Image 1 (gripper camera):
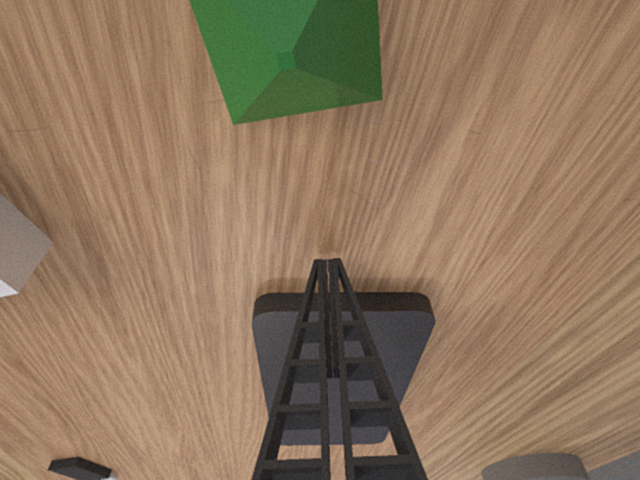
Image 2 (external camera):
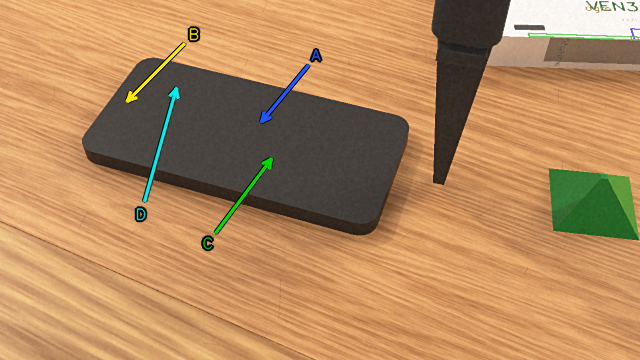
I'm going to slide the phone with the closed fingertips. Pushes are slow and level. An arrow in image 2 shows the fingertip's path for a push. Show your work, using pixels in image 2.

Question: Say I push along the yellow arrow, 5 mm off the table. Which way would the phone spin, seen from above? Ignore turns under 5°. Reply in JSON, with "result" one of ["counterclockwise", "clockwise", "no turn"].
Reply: Center of mass: (247, 139)
Path: (184, 44) to (127, 100)
Looking along the push, its line passes 76 mm right of the center of mass.
Pushing on the right turns it counterclockwise.
Answer: {"result": "counterclockwise"}
